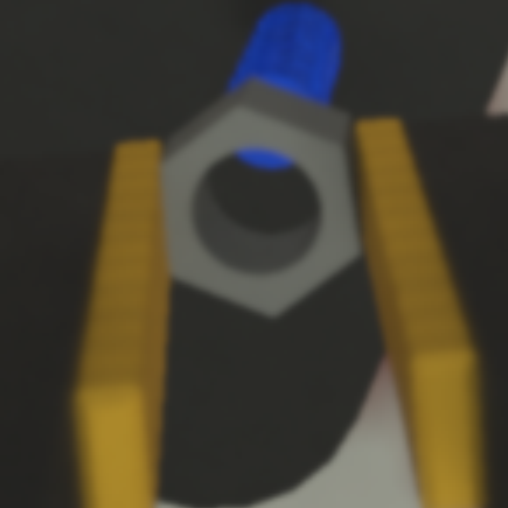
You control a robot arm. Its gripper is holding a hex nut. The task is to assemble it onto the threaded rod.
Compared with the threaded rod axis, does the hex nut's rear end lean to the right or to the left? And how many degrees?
0°

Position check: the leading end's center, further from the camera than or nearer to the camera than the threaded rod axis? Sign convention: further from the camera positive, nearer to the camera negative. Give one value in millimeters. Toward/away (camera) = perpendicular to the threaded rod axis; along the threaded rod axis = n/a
-0.5

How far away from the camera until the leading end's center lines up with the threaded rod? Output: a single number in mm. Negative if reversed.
0.5

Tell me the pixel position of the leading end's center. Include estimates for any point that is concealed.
[269, 174]

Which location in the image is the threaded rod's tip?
[270, 120]

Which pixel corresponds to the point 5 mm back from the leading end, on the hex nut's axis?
[256, 211]

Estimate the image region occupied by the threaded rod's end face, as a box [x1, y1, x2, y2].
[220, 72, 319, 168]

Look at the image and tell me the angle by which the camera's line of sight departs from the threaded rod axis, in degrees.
21°

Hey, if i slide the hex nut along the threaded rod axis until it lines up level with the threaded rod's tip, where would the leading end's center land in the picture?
[287, 119]
